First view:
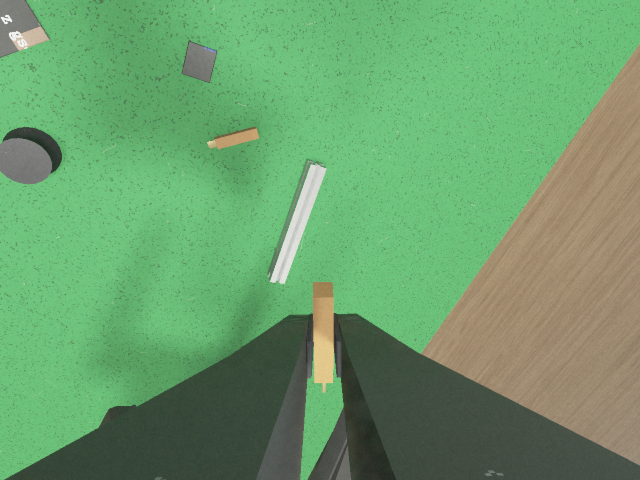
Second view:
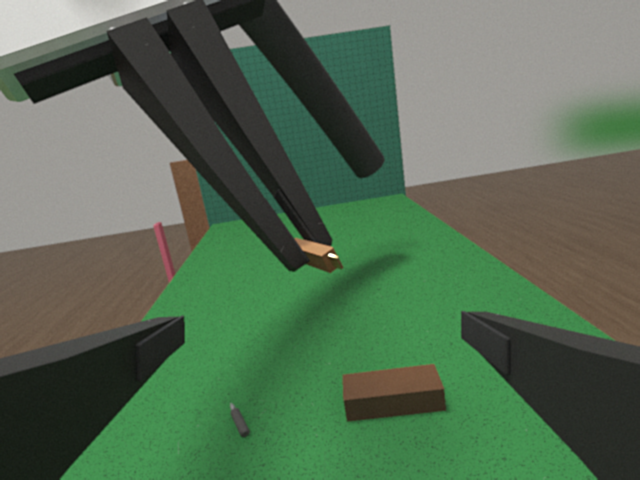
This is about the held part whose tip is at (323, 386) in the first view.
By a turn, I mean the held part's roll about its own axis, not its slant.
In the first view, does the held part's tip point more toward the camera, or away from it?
away
